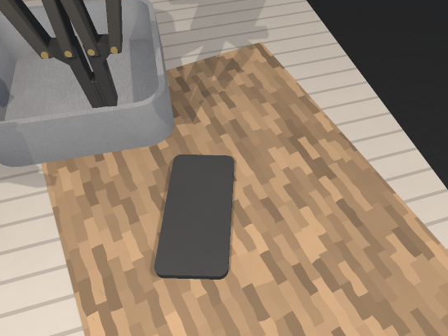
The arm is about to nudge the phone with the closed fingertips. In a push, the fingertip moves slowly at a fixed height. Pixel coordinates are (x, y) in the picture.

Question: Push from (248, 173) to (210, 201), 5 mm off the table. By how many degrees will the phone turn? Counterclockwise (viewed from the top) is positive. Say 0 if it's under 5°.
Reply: 10
